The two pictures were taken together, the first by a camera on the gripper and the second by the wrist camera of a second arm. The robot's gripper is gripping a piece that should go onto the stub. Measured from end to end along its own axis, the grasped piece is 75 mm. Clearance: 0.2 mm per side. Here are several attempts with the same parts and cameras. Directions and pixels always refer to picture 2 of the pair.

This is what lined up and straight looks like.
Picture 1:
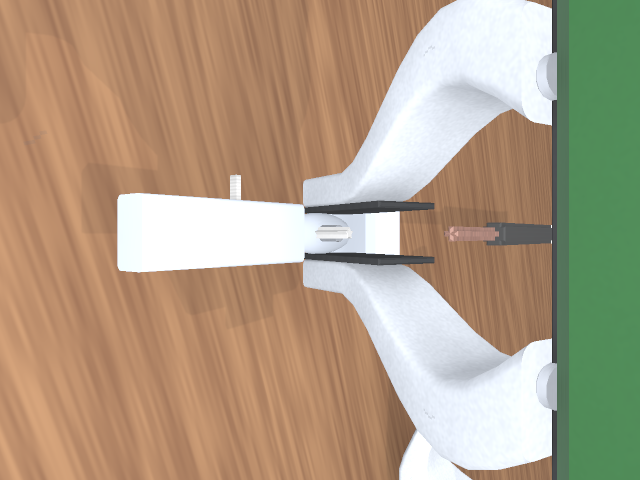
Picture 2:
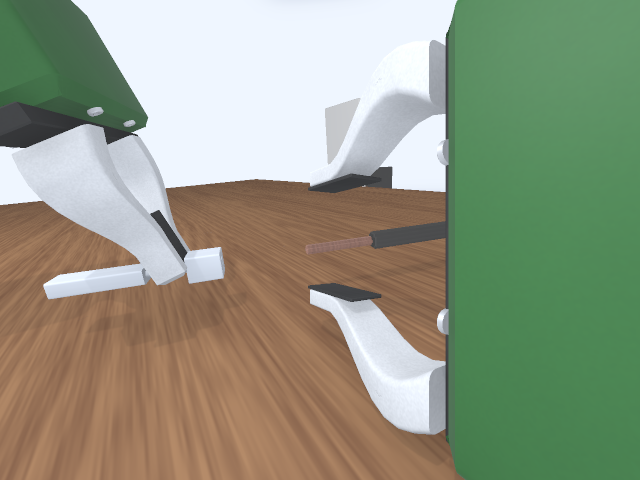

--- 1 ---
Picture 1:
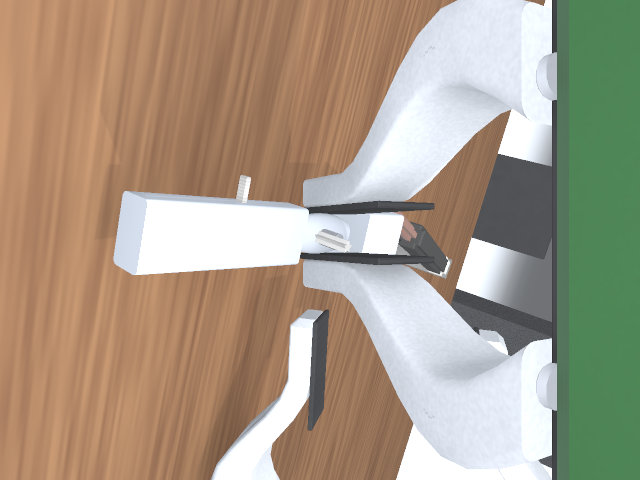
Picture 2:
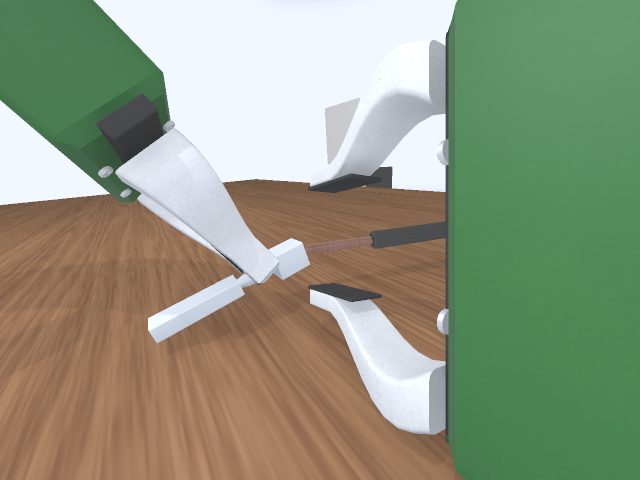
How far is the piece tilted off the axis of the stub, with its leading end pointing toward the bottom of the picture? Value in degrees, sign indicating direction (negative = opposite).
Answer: -19

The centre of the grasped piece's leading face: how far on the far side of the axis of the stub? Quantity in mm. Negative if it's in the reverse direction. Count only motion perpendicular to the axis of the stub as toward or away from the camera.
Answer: -9.0
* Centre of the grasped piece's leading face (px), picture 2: (300, 251)

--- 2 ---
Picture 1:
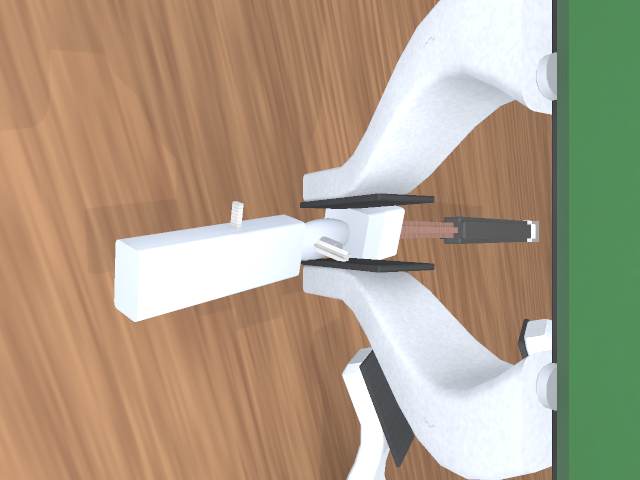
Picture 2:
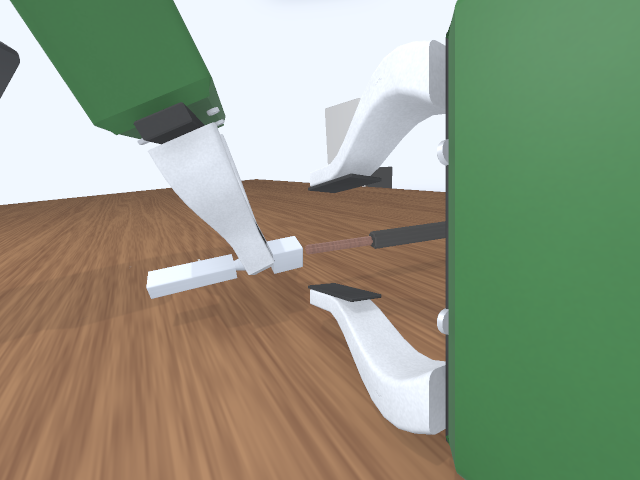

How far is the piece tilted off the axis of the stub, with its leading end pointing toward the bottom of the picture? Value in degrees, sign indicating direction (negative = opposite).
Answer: -4

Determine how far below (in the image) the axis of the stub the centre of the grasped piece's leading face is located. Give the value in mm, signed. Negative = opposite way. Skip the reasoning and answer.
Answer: +0.1

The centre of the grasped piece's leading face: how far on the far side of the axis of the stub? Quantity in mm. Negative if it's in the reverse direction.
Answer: +1.1
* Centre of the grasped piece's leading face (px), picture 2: (298, 251)
